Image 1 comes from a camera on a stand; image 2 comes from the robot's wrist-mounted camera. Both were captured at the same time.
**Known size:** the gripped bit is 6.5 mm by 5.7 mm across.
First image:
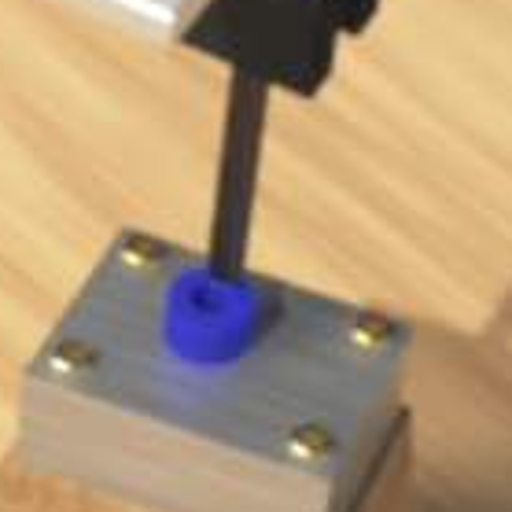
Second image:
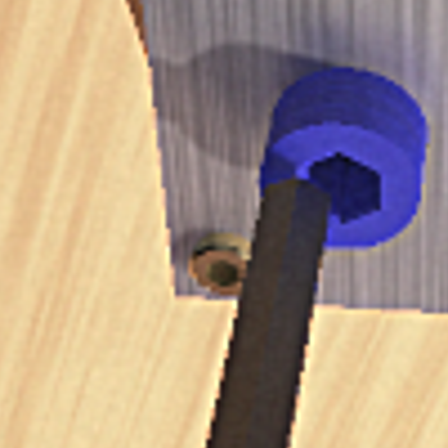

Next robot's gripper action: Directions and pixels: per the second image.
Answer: Roll the gripped bit 6° counterclockwise, as seen from its tail end. Shift the gripped bit 0.3 cm right. Then push it straight in.
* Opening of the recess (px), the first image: [212, 296]
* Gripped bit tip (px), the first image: [224, 272]
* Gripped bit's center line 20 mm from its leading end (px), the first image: [237, 171]
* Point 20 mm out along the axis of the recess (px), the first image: [226, 196]
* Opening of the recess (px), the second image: [339, 188]
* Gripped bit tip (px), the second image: [297, 202]
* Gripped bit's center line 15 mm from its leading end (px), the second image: [271, 330]
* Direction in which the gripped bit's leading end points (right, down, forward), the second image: [0.12, -0.53, 0.84]
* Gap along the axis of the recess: 0.3 cm
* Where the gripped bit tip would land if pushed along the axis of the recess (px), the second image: [301, 183]
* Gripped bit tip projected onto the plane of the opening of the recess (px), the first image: [222, 285]
